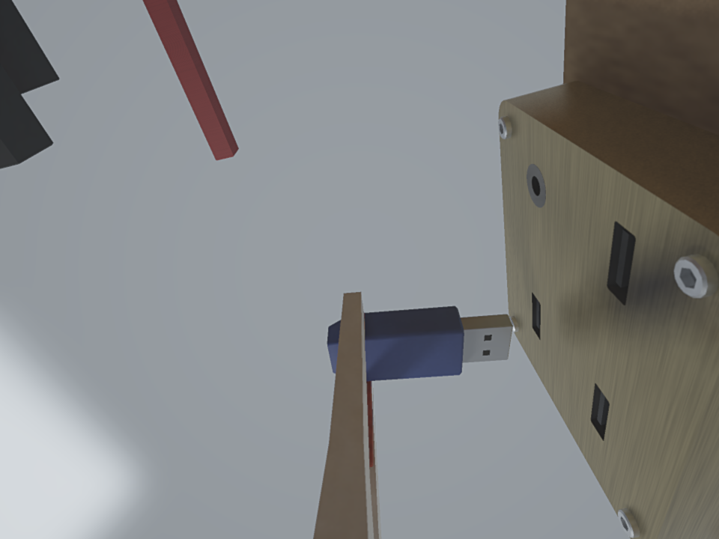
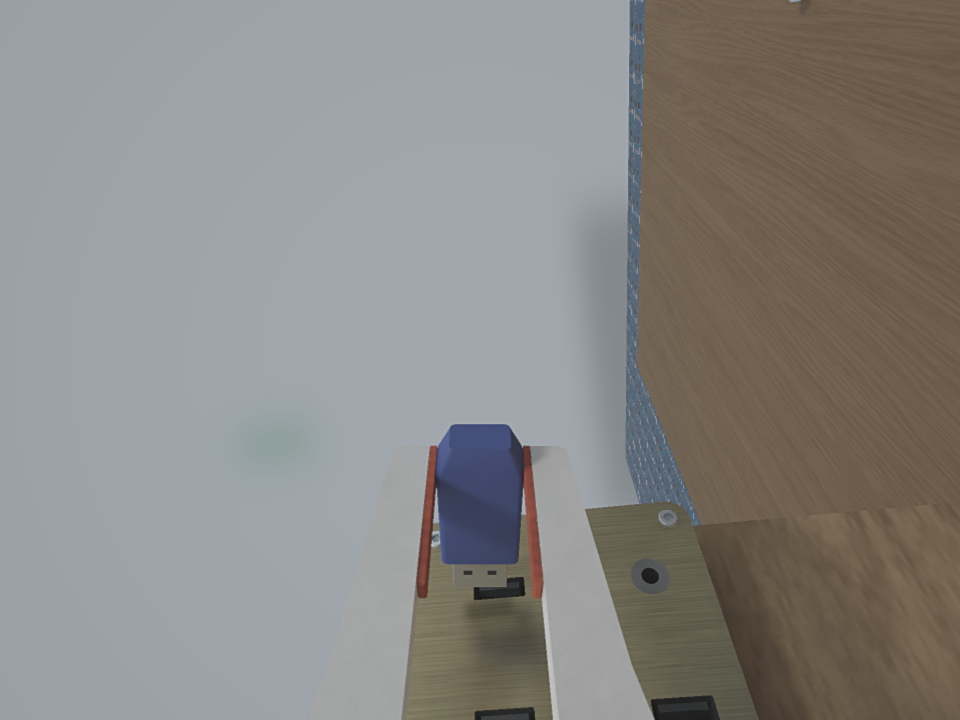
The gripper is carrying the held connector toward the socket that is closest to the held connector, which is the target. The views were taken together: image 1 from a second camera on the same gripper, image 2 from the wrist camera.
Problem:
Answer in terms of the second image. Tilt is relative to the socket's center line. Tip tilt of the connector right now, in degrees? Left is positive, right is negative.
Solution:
+9°
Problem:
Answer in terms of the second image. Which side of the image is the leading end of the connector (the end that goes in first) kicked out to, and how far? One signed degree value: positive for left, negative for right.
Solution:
9°
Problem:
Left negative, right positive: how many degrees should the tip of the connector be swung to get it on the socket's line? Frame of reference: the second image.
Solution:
9°
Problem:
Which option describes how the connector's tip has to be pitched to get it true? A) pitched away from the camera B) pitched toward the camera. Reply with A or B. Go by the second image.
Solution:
A
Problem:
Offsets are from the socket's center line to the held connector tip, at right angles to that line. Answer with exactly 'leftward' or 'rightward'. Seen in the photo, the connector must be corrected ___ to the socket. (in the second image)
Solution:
rightward
